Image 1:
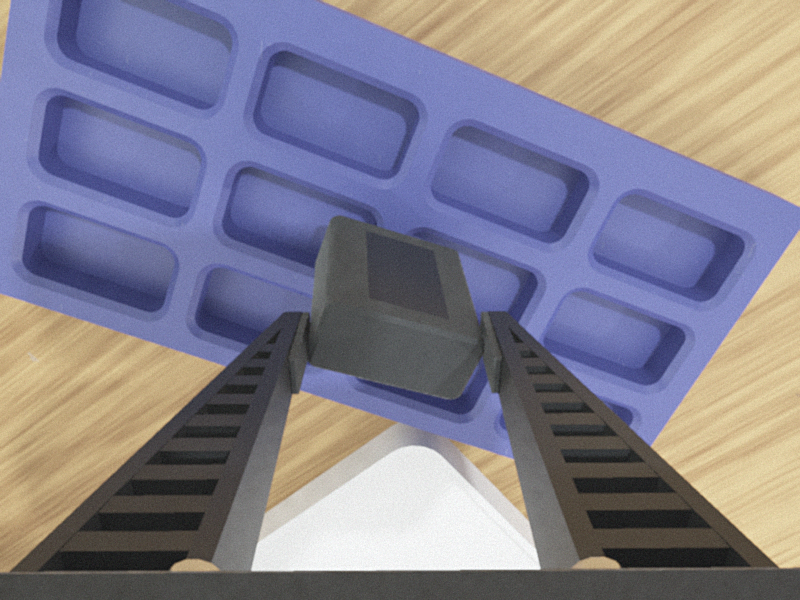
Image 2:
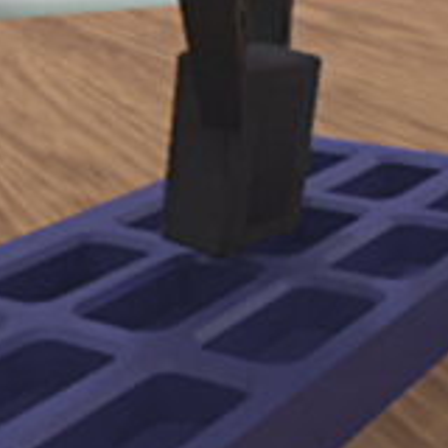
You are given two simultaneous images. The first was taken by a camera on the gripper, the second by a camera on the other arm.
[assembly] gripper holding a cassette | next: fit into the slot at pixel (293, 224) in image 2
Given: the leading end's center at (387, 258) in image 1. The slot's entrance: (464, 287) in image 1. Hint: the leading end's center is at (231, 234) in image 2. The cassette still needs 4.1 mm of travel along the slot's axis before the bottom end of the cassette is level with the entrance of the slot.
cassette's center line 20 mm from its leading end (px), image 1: (392, 304)
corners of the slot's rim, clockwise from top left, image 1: (413, 229), (544, 278), (511, 341), (384, 296)
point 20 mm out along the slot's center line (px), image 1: (472, 323)
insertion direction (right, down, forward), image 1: [-0.01, -0.42, 0.91]
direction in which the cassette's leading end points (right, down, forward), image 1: [-0.07, -0.55, 0.84]
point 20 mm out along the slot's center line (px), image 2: (291, 138)
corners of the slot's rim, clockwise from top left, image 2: (211, 240), (299, 197), (369, 208), (286, 255)
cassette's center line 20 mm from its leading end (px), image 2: (242, 142)
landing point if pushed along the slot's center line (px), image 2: (232, 252)
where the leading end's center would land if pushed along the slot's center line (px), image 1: (387, 253)
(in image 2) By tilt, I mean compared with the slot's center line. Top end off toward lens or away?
away
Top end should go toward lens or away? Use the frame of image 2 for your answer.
toward
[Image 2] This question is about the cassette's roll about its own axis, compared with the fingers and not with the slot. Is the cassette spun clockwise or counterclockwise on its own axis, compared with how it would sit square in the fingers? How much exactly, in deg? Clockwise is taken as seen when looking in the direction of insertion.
20° clockwise
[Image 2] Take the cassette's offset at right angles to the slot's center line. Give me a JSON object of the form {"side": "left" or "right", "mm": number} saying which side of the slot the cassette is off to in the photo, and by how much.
{"side": "left", "mm": 14}
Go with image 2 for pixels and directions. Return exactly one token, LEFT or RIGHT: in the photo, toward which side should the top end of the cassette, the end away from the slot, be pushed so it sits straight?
LEFT
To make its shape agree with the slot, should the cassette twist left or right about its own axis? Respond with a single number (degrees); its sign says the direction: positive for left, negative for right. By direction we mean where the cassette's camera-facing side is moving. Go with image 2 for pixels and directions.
2
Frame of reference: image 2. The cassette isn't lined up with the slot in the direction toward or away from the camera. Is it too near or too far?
Too near
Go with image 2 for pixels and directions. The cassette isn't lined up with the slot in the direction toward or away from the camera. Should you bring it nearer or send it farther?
Farther
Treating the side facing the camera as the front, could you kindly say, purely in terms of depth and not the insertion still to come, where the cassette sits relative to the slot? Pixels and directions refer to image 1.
In front of it
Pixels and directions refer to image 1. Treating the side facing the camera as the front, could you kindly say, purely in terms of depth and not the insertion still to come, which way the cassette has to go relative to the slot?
Toward the back
